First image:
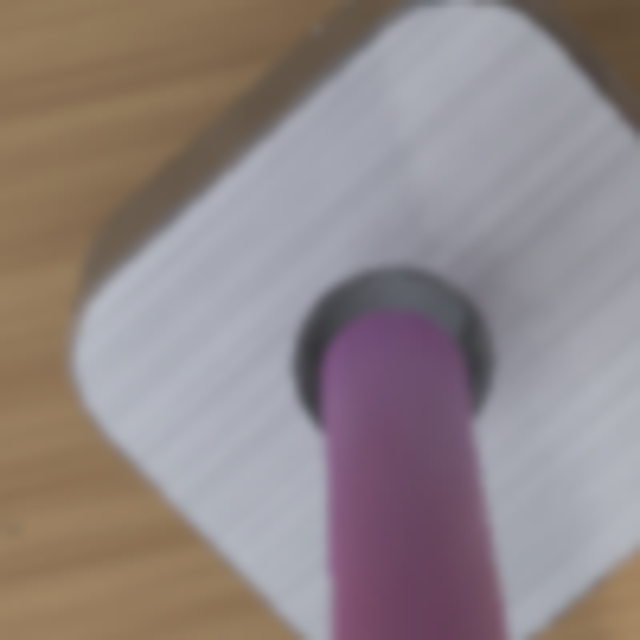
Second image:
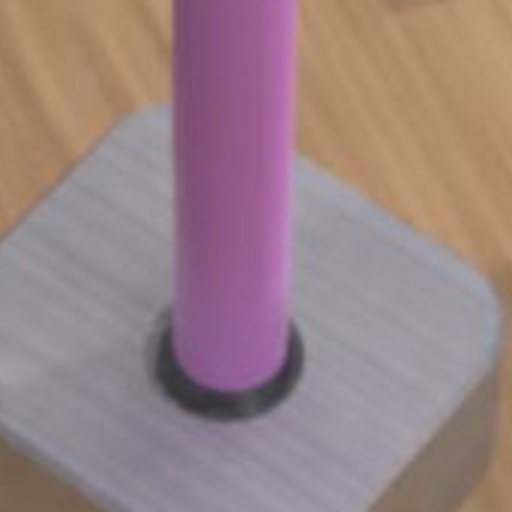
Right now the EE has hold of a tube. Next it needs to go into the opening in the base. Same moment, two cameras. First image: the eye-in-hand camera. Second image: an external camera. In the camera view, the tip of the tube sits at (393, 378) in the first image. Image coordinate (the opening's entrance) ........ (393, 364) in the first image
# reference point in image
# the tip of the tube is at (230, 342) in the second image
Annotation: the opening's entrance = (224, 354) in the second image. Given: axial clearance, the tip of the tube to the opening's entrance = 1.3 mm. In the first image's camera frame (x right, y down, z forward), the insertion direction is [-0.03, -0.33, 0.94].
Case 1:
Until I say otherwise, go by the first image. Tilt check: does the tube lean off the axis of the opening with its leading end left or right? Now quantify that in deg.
0°
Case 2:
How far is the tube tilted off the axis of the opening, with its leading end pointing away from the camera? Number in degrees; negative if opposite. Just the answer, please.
0
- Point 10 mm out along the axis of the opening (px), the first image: (399, 416)
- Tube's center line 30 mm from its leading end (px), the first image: (411, 551)
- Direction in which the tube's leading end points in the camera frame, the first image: [-0.03, -0.33, 0.94]
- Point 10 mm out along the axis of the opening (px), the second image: (225, 267)
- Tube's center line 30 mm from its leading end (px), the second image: (233, 67)
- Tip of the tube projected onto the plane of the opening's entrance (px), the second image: (229, 354)
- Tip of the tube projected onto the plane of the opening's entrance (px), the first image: (392, 371)
